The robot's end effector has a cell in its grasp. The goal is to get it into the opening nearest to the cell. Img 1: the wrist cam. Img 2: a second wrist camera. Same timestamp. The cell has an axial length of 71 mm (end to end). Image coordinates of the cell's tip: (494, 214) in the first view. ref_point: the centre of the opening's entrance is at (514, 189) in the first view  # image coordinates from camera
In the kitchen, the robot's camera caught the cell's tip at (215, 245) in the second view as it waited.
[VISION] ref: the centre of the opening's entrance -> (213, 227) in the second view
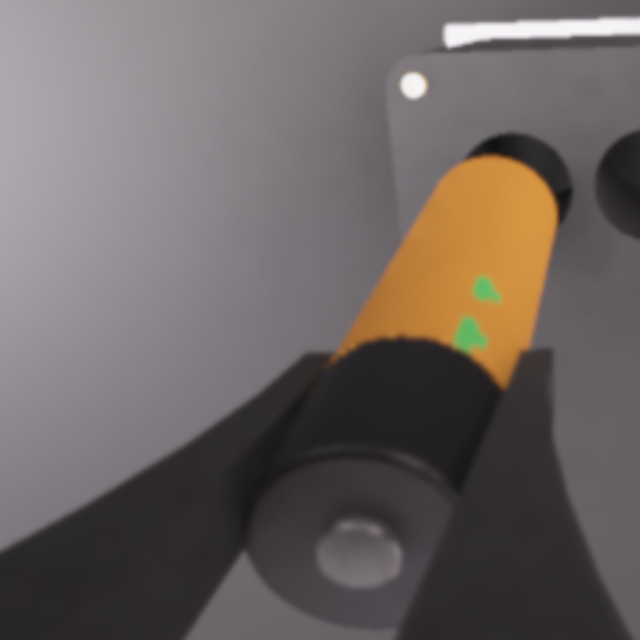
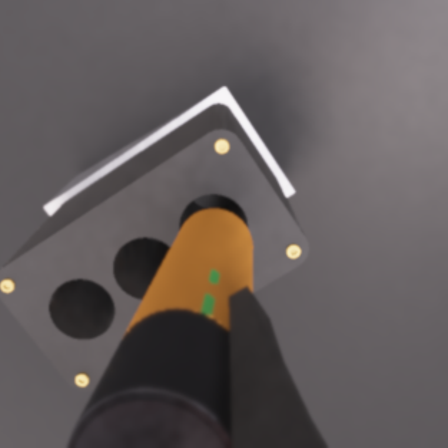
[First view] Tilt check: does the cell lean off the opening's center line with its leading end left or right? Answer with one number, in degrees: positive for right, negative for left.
-1
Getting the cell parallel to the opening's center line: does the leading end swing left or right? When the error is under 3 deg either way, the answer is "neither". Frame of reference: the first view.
neither
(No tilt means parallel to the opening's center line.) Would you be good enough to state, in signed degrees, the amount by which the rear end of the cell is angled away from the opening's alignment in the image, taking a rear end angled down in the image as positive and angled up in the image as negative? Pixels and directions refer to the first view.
+9°
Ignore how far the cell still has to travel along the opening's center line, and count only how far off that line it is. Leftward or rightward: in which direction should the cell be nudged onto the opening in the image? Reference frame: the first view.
Rightward
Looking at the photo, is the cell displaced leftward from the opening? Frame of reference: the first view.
Yes
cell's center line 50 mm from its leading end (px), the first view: (419, 401)
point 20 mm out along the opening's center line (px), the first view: (493, 219)
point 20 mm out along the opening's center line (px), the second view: (213, 260)
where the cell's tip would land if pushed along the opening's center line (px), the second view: (214, 223)
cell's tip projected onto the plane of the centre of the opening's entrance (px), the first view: (509, 194)
